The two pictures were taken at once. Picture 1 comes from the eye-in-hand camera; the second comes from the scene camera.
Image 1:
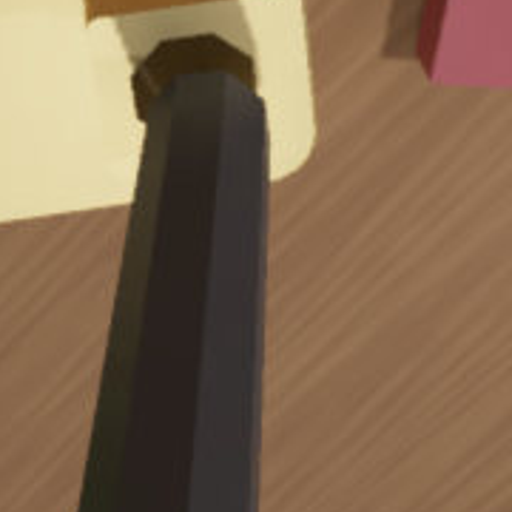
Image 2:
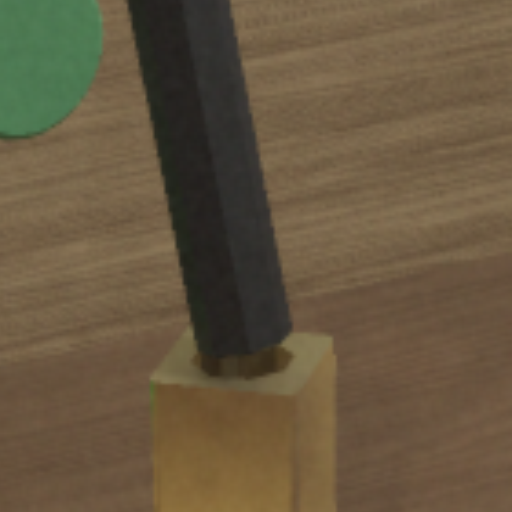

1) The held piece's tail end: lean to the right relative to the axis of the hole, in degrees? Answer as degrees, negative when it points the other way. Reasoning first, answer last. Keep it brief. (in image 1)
Leading end at (209, 121)
50 mm back along its center line: (180, 409)
If it were straight, that would be at (278, 426)
The difference has a component of 92.1 px to the left
At about 10.04 px/mm, that's 92.1 / 10.04 = 9.2 mm
Its tail end leans asin(9.2 / 50) = 11° that way, so its leading end points to the right
Answer: -11
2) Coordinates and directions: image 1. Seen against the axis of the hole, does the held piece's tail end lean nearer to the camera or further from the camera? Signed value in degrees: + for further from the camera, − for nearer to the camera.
-4
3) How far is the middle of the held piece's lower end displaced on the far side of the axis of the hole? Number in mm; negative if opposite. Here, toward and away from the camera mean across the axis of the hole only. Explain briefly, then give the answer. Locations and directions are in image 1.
Image 1: leading end at (209, 121), hole at (194, 88)
Image 2: leading end at (245, 342), hole at (242, 358)
Let g be the gap along the axis, d the offset away from image 1's camera, and s the offset to the right in image 1
s ≈ 1.1 mm
In image 1 it looks 4.4 mm out along the axis: 0.58 g + 0.81 d = 4.4
In image 2 it looks 2.7 mm out along the axis: 0.92 g - 0.39 d - 0.09 s = 2.7
Solving: g = 4.1 mm, d = 2.5 mm
Answer: 2.5
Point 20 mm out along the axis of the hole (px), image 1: (215, 185)
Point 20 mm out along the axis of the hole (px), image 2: (240, 249)
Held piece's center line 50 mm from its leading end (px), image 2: (189, 57)
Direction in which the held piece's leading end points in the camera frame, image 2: [0.18, 0.93, 0.32]
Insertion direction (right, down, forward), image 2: [0.02, 0.91, 0.42]
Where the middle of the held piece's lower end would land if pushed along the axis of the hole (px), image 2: (245, 364)
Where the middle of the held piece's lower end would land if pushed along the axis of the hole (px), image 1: (205, 102)
